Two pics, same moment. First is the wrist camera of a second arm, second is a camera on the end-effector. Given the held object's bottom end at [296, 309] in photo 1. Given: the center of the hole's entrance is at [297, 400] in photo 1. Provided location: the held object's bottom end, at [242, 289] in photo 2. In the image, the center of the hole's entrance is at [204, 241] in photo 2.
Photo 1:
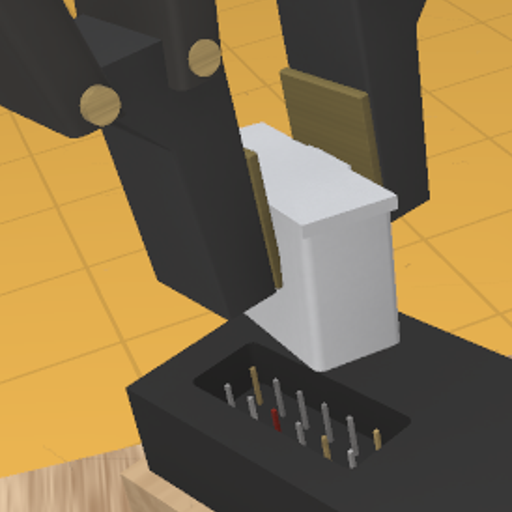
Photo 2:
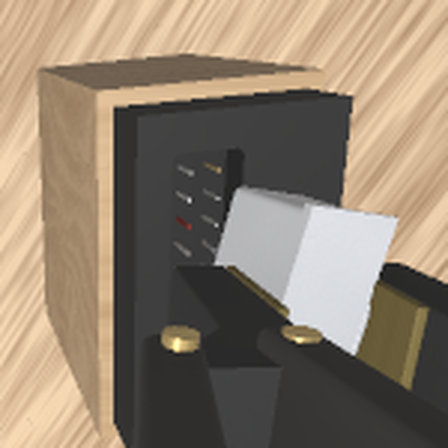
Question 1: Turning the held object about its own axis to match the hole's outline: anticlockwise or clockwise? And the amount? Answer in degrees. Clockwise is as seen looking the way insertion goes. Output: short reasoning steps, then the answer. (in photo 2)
Across its leading end, its midline runs from [214, 379] to [271, 190]
Matched to the hole, that would run from [237, 379] to [246, 190]
So it's rolled about 14° clockwise
Answer: 14° anticlockwise
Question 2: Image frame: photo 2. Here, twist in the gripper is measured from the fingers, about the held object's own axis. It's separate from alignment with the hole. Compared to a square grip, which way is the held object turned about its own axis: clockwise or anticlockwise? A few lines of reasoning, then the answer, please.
Across its leading end, its midline runs from [214, 379] to [271, 190]
Square in the fingers, that would run from [231, 380] to [254, 189]
So it's rolled about 10° clockwise
Answer: Clockwise
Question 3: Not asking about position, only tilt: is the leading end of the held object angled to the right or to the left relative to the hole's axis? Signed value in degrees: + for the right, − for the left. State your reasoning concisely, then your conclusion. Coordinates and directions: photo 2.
Leading end at [242, 289]
20 mm back along its center line: [303, 324]
If it were straight, that would be at [290, 329]
The difference has a component of 11.8 px to the right
At about 5.9 px/mm, that's 11.8 / 5.9 = 2.0 mm
Its back end leans asin(2.0 / 20) = 6° that way, so its leading end points to the left
Answer: -6
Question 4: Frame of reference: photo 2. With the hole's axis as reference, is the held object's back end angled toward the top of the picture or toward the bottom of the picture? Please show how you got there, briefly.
Leading end at [242, 289]
20 mm back along its center line: [303, 324]
If it were straight, that would be at [290, 329]
The difference has a component of 4.9 px toward the top of the picture
At about 5.54 px/mm, that's 4.9 / 5.54 = 0.9 mm
Its back end leans asin(0.9 / 20) = 3° that way, so its leading end points toward the bottom of the picture
Answer: Up
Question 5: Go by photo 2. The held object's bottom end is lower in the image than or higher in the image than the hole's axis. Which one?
Lower
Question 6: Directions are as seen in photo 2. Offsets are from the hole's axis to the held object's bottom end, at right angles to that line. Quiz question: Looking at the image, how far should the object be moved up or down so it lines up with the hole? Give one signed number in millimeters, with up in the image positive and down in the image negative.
+4.0 mm
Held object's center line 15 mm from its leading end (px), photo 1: [286, 221]
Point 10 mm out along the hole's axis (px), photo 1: [287, 352]
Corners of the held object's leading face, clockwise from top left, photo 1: [202, 279], [279, 254], [403, 343], [317, 375]
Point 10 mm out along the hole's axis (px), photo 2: [222, 254]
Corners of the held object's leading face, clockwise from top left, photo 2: [236, 185], [306, 196], [247, 383], [181, 376]
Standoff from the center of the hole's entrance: 19.7 mm
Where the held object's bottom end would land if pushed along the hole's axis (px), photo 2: [205, 258]
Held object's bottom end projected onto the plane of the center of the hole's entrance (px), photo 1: [315, 408]
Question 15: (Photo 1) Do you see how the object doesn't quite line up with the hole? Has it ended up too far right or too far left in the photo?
It's ended up too far right.
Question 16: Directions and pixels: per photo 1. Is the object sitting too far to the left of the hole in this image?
No
